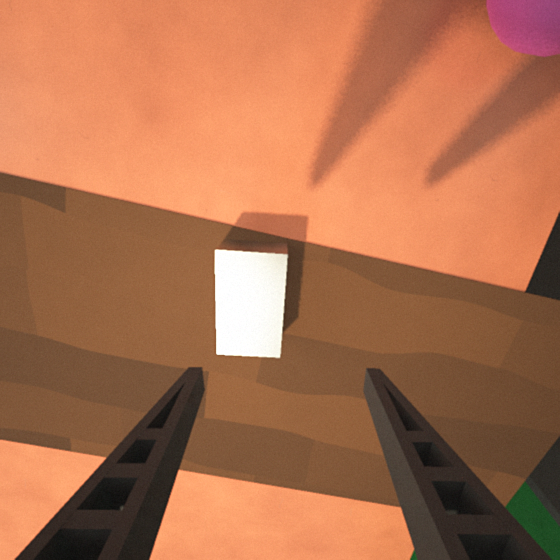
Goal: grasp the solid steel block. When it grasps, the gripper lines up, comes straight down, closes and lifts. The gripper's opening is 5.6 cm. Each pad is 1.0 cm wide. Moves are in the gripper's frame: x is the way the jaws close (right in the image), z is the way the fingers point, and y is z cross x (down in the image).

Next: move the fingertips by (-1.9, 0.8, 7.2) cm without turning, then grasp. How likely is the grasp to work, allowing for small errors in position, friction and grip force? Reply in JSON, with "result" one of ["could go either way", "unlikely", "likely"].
{"result": "could go either way"}

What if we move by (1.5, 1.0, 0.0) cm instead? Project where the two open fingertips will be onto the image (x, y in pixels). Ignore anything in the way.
(247, 400) and (403, 401)

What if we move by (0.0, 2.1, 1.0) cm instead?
(214, 405) and (353, 406)

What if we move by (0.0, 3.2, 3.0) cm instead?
(225, 391) and (342, 392)

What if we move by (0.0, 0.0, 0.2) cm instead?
(204, 375) and (363, 376)
